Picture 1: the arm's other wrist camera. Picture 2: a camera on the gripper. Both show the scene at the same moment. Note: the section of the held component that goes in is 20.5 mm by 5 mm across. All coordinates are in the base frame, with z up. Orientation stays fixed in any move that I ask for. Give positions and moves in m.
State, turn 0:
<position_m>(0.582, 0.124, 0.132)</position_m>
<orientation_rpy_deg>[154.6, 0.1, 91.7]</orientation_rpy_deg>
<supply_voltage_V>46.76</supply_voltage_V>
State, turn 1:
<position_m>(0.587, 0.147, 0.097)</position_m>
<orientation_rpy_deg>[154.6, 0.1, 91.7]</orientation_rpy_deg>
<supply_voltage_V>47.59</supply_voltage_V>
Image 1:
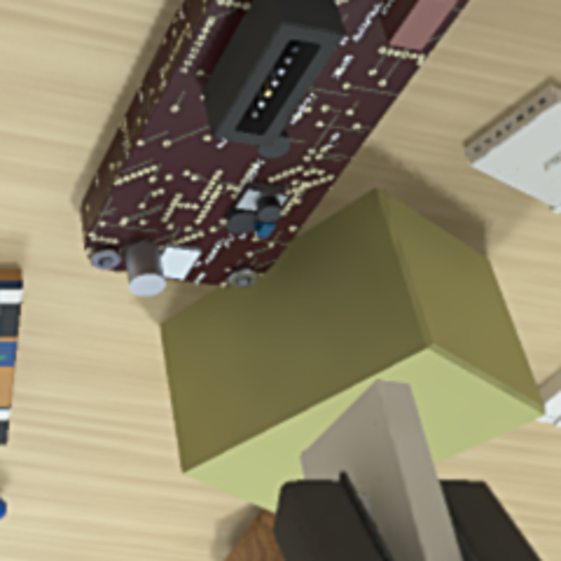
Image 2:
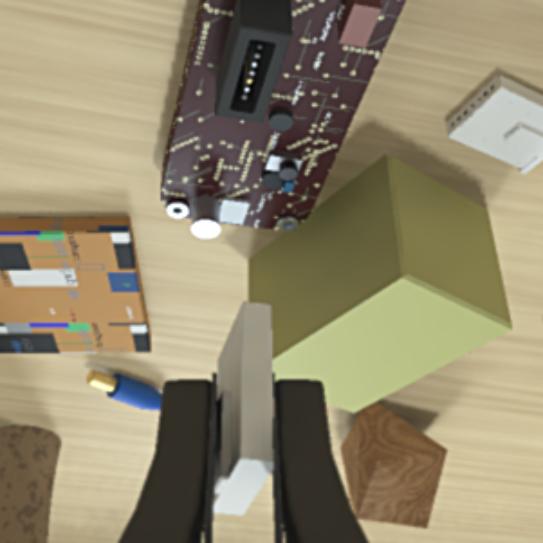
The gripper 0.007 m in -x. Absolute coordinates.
(0.580, 0.147, 0.097)
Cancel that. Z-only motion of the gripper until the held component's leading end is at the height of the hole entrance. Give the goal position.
(0.587, 0.147, 0.034)
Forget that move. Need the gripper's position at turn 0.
(0.582, 0.124, 0.132)
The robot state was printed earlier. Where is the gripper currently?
(0.587, 0.147, 0.097)
